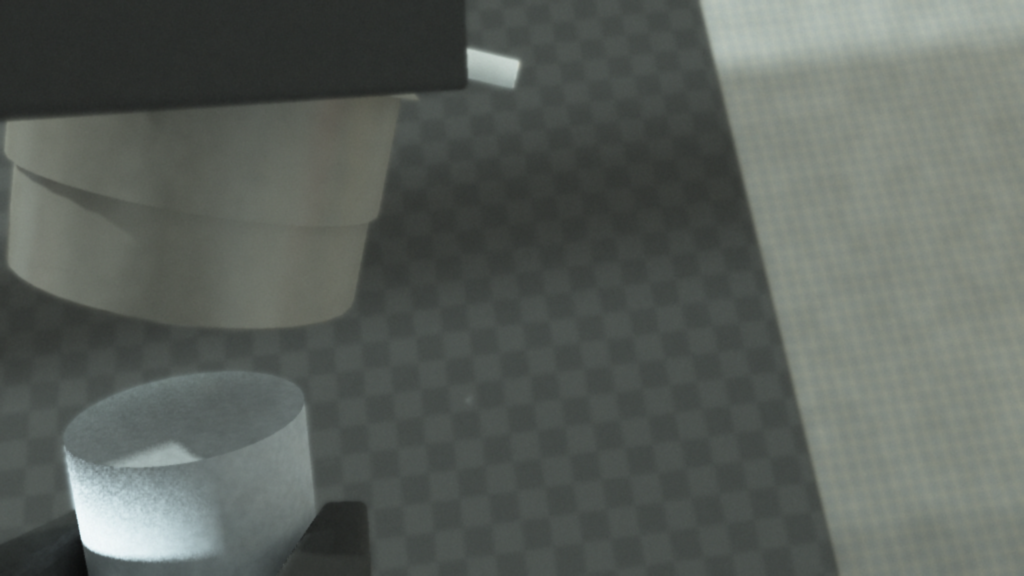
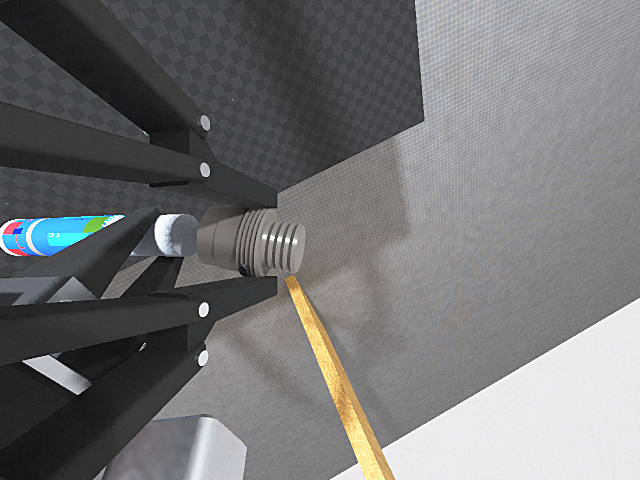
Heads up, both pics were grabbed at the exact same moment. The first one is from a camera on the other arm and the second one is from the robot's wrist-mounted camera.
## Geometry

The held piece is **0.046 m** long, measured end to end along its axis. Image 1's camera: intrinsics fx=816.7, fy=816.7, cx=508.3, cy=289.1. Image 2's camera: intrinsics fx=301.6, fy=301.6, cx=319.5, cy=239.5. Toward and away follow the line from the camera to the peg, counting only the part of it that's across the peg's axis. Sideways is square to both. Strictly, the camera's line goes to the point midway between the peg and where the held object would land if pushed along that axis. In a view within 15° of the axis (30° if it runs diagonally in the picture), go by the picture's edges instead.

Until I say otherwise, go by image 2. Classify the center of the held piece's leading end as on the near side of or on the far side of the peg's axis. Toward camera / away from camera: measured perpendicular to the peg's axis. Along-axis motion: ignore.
far side

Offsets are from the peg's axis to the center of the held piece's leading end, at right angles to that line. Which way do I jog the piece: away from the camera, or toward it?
toward

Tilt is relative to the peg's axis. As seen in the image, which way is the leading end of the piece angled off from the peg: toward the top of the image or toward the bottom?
top

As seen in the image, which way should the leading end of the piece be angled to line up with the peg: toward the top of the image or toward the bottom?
bottom

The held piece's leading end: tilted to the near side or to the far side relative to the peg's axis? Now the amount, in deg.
11 degrees to the near side

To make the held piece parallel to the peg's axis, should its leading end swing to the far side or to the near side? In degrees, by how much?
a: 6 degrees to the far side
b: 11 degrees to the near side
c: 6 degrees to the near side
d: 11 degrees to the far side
d

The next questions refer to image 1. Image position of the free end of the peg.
x=189, y=412

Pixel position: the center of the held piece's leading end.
x=192, y=275

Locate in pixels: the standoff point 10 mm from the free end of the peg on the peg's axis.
x=175, y=315

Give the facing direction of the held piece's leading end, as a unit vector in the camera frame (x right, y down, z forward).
[-0.23, 0.95, 0.22]

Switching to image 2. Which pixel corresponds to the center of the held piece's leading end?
x=211, y=235

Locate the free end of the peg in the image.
x=187, y=235

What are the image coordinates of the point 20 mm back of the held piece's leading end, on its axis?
x=249, y=240

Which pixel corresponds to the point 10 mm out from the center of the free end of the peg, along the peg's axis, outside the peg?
x=203, y=235

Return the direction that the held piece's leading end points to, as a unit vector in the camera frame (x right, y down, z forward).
[-0.98, -0.15, 0.12]

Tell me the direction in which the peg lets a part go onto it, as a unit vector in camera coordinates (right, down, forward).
[-0.95, 0.01, 0.31]

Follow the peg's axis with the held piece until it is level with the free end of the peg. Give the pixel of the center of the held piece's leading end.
x=190, y=235

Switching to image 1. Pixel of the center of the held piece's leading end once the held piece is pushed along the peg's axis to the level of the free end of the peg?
x=210, y=405
